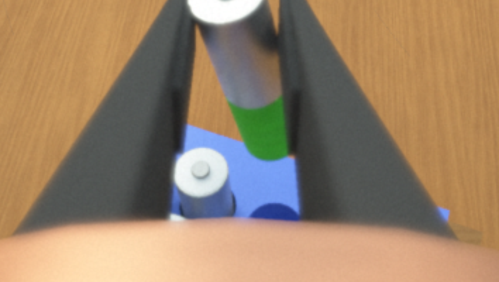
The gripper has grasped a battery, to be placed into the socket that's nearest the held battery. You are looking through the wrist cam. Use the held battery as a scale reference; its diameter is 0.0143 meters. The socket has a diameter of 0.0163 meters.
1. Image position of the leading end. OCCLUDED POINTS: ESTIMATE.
(272, 136)
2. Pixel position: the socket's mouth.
(274, 230)
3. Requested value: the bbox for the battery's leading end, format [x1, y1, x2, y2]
[243, 111, 302, 162]
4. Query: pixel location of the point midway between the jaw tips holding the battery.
(236, 18)
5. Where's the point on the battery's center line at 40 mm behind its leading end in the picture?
(237, 27)
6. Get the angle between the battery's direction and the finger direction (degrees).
70°
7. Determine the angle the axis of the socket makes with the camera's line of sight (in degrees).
23°
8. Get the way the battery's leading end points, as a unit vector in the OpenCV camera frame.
[0.21, 0.62, 0.76]
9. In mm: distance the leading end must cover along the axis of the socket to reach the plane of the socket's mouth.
35.4 mm
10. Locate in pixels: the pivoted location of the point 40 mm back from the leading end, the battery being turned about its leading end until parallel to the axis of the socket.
(270, 27)
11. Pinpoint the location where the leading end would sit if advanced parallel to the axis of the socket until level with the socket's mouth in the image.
(274, 201)
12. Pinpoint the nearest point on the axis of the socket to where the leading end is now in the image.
(273, 167)
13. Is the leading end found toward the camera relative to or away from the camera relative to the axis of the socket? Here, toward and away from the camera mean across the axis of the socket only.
away
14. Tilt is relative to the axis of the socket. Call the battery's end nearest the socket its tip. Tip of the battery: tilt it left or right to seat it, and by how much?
Left by 9°
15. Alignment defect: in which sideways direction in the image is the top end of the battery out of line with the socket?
Left
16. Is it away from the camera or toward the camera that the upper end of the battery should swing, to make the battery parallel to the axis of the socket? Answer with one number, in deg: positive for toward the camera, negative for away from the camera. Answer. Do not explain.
+1
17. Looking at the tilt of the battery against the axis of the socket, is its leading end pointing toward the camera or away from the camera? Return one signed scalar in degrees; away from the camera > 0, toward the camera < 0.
-1
